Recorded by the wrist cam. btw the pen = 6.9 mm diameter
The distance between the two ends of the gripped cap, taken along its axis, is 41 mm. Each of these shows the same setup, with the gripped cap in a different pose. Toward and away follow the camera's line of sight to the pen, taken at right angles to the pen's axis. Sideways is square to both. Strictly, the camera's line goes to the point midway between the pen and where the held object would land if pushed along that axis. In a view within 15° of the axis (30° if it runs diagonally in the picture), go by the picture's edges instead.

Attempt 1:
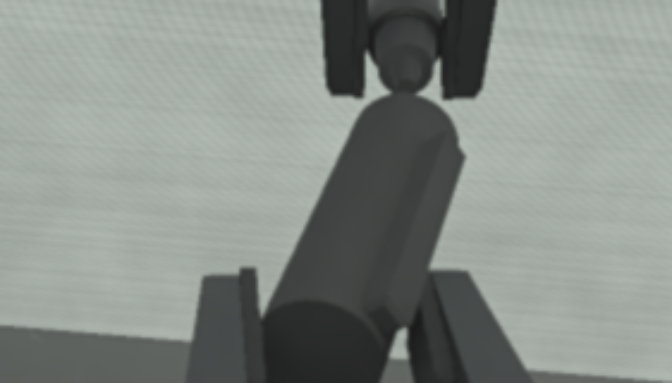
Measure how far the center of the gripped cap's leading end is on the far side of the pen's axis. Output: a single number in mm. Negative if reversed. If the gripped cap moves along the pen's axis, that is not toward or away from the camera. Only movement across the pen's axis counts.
-1.3
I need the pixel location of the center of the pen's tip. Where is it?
(406, 87)
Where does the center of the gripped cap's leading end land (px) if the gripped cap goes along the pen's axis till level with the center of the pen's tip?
(404, 76)
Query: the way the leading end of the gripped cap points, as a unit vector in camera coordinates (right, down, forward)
[0.30, -0.51, 0.81]

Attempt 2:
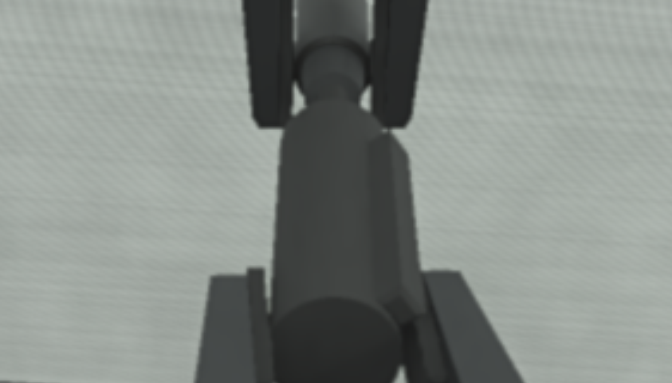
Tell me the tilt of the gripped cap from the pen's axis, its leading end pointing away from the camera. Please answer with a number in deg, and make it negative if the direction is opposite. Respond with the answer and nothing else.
0
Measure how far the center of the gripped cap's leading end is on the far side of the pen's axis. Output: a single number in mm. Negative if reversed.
-0.2
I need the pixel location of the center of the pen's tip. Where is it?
(332, 116)
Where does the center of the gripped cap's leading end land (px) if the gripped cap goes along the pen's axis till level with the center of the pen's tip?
(332, 114)
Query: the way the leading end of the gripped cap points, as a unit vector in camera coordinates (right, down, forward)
[0.10, -0.49, 0.87]

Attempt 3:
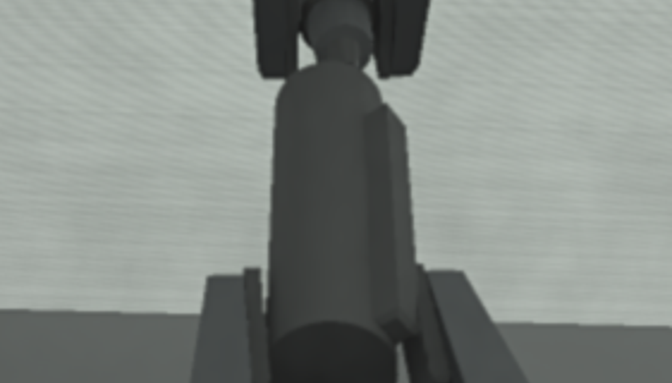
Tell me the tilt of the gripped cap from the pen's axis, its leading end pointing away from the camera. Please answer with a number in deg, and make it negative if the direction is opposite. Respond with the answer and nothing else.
-4
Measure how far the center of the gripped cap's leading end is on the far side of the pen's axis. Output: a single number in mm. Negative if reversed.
-0.9
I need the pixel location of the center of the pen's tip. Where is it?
(347, 71)
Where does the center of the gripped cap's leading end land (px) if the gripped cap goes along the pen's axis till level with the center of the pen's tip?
(322, 68)
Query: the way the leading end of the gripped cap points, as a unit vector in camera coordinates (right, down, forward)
[0.08, -0.62, 0.78]

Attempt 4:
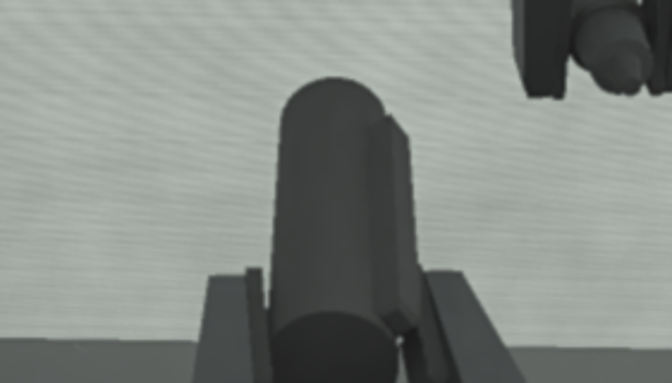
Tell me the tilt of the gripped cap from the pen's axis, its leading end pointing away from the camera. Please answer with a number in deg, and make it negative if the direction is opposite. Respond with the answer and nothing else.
-1
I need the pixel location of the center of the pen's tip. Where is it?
(631, 87)
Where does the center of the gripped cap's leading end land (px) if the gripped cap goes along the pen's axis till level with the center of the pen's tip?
(332, 110)
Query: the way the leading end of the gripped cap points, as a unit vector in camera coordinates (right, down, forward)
[0.10, -0.56, 0.82]

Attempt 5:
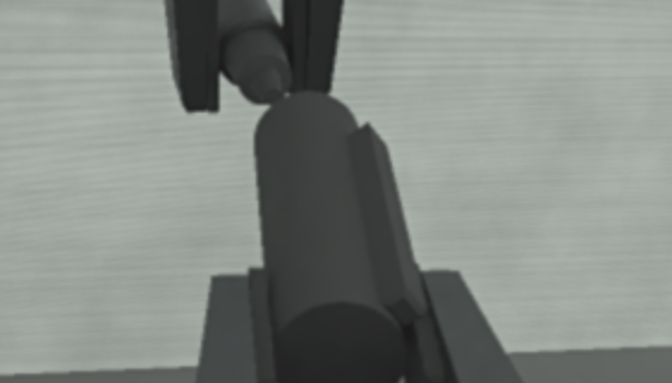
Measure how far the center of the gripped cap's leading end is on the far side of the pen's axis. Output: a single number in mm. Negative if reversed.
-3.0
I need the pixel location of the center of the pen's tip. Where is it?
(272, 97)
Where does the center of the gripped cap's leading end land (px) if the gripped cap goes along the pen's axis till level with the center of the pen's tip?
(272, 69)
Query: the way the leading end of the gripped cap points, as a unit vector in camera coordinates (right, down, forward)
[0.02, -0.52, 0.86]

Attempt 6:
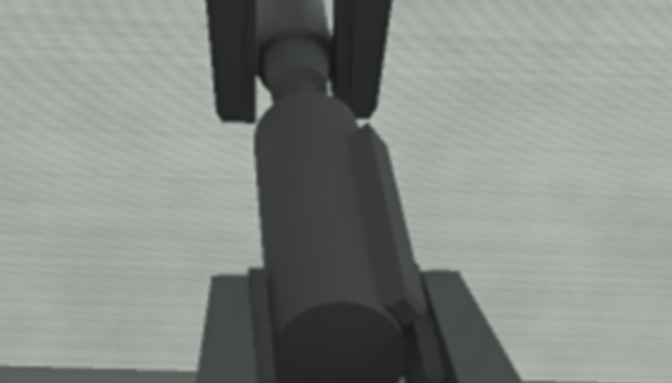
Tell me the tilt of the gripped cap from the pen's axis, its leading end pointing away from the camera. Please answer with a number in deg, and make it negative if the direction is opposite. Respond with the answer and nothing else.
0
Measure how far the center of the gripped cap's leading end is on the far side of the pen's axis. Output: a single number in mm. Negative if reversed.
0.0
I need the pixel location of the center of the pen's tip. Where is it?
(302, 111)
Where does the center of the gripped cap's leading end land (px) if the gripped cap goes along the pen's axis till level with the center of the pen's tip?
(302, 111)
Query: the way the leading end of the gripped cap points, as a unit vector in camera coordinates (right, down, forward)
[0.02, -0.52, 0.86]

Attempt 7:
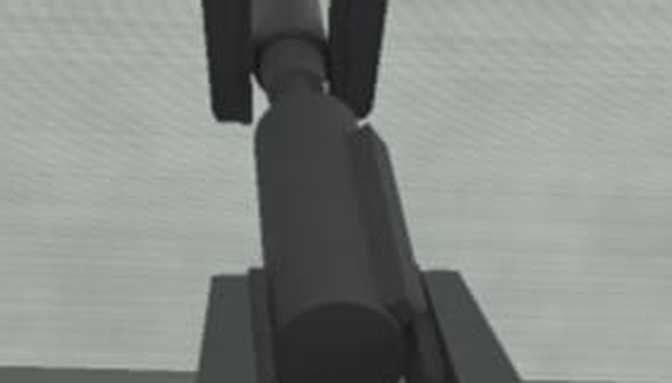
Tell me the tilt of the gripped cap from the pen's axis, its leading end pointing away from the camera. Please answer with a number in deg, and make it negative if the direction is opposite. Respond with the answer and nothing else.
0
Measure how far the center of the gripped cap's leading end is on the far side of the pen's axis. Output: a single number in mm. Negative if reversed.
-0.1
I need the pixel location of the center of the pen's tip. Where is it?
(298, 112)
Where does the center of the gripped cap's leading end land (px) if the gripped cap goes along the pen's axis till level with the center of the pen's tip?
(302, 111)
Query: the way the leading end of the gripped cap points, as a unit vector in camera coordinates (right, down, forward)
[0.02, -0.52, 0.86]

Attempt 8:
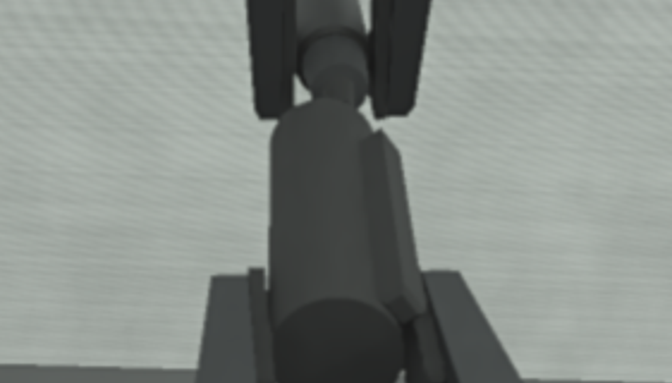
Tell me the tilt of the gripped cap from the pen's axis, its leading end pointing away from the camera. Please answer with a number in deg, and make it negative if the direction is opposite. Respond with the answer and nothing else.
2
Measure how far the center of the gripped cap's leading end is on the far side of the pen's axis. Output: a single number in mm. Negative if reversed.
0.1
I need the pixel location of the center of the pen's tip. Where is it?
(342, 109)
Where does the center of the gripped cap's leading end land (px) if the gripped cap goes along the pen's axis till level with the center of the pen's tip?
(317, 115)
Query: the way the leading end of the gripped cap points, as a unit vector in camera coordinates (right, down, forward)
[0.07, -0.49, 0.87]
